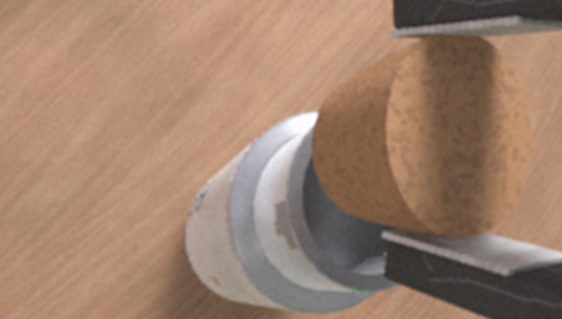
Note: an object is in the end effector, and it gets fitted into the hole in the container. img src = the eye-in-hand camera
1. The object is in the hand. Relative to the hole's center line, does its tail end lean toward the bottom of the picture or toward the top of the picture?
down

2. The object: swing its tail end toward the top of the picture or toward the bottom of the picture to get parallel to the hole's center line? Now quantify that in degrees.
up, 10°

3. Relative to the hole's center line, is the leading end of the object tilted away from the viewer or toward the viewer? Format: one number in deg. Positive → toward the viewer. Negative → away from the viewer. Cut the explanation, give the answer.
9

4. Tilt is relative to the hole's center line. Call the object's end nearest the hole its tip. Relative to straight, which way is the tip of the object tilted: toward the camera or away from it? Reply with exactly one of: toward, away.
toward
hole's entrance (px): [372, 195]
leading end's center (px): [370, 146]
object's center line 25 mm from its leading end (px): [447, 135]
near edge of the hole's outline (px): [306, 222]
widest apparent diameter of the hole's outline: 156 px
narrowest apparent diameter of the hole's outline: 135 px
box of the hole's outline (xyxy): [302, 118, 437, 273]
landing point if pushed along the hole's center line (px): [359, 152]
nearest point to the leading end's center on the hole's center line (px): [385, 191]
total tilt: 13°
